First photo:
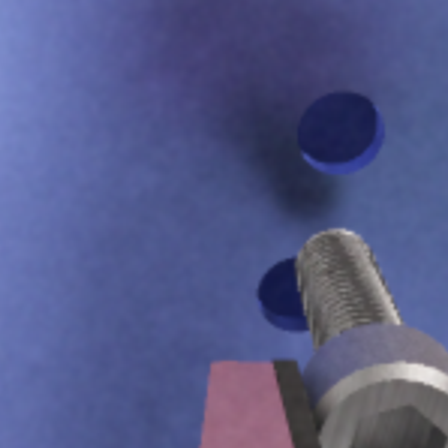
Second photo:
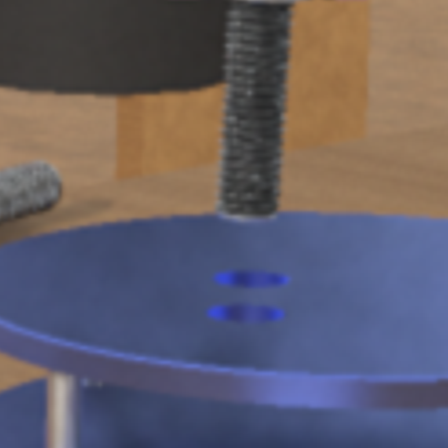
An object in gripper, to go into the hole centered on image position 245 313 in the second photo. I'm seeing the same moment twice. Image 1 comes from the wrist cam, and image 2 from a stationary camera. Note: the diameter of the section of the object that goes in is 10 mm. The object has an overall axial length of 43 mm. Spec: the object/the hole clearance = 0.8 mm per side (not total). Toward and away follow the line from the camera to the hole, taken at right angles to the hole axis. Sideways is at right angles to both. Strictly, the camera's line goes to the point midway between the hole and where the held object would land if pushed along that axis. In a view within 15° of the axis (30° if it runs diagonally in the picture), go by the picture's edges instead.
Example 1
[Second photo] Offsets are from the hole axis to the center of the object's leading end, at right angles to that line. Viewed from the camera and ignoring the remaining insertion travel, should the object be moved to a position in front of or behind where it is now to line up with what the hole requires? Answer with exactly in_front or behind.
in_front
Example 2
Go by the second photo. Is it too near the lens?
No
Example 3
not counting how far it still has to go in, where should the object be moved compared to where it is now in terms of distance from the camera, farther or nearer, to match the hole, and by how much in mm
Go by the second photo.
nearer, 13.8 mm
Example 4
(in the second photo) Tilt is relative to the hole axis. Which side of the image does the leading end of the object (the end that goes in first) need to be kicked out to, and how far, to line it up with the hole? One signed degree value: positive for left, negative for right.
-2°
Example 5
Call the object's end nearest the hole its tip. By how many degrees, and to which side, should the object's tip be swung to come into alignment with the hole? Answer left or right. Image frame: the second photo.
2 degrees, right
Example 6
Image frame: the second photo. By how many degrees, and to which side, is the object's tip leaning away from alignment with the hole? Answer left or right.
2 degrees, left
